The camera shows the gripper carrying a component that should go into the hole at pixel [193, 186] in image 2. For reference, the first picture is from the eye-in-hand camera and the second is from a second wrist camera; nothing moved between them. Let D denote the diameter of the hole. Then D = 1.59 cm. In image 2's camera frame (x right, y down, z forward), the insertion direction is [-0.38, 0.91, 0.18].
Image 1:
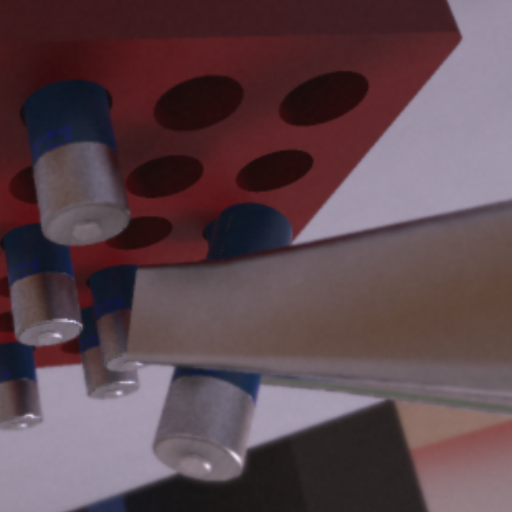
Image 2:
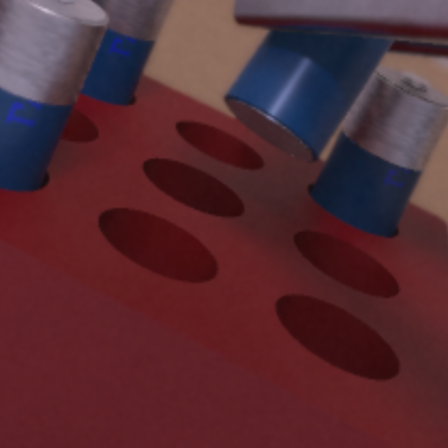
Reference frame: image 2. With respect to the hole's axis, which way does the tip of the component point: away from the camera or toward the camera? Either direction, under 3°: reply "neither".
Toward

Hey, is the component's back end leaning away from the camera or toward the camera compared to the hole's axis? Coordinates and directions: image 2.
Away

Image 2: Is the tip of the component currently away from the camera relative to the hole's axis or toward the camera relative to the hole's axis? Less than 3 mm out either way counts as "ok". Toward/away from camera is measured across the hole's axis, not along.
Toward

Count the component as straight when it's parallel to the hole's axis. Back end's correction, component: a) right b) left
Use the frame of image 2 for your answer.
b

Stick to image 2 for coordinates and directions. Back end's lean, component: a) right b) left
a
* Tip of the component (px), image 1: [254, 227]
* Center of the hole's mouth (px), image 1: [164, 177]
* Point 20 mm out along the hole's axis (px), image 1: [184, 266]
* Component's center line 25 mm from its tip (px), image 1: [227, 333]
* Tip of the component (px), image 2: [268, 130]
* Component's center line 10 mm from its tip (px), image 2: [309, 68]
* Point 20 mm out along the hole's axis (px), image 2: [249, 62]
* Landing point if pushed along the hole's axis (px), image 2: [219, 237]
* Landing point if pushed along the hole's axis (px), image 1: [235, 156]

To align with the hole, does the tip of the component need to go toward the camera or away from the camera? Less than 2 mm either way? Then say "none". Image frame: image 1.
none

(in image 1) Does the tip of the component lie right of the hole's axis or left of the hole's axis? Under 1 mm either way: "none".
Right

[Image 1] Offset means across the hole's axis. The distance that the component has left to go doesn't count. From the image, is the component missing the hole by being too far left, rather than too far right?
No
